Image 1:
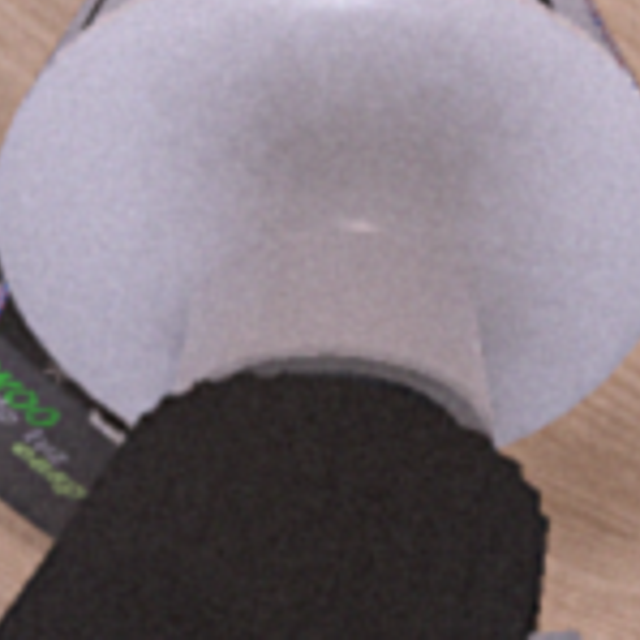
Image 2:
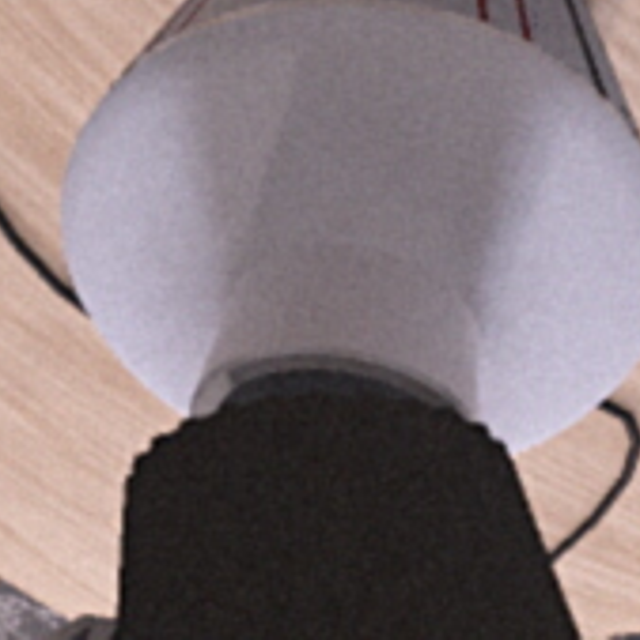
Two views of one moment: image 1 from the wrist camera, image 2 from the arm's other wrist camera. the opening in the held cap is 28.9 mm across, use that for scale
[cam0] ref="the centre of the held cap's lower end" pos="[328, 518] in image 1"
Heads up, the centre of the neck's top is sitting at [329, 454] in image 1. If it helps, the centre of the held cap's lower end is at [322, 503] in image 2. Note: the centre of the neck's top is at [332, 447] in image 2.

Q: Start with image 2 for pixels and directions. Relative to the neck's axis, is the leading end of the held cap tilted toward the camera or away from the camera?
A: toward
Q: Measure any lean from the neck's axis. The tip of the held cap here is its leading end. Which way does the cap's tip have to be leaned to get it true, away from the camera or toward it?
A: Away
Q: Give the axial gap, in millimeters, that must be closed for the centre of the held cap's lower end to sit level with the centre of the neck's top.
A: 7.3 mm
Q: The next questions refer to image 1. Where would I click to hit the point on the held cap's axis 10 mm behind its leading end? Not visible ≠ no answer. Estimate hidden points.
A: [294, 607]
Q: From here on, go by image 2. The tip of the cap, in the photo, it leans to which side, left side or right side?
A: left
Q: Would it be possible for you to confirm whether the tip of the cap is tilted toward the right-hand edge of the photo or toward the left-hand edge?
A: It is tilted toward the left-hand edge.
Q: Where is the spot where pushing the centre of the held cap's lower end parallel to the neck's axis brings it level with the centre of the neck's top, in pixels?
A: [331, 447]
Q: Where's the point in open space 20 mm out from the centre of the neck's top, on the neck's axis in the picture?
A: [304, 615]
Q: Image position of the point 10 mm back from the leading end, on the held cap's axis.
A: [336, 594]
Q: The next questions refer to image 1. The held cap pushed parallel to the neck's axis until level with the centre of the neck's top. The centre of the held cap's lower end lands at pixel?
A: [330, 454]
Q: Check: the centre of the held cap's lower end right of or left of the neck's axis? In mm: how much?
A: 0.0 mm
